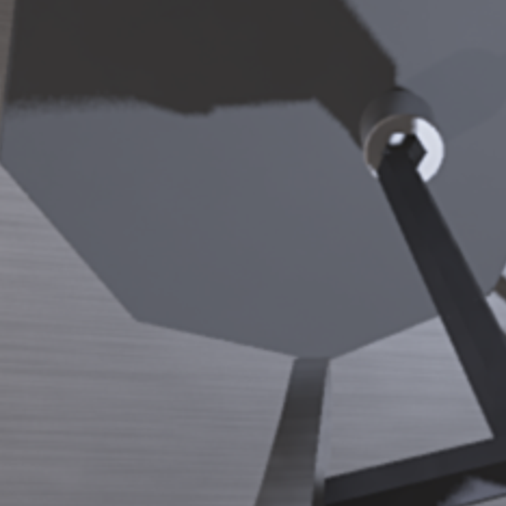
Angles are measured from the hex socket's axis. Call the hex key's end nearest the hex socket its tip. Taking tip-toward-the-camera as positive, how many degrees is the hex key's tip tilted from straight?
2 degrees
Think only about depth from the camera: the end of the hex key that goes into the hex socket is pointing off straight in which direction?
Toward the camera
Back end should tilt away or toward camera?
toward
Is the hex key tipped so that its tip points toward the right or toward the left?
Its tip points toward the left.
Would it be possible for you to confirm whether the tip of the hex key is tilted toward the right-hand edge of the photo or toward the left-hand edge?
It is tilted toward the left-hand edge.
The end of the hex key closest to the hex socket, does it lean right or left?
It leans left.
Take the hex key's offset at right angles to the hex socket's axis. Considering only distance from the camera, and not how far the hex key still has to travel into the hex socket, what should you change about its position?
Move it closer to the camera
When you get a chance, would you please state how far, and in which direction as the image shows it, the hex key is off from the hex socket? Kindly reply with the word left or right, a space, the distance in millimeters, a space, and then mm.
left 2 mm
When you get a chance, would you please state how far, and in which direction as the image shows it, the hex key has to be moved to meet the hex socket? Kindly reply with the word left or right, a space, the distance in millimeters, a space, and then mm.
right 2 mm
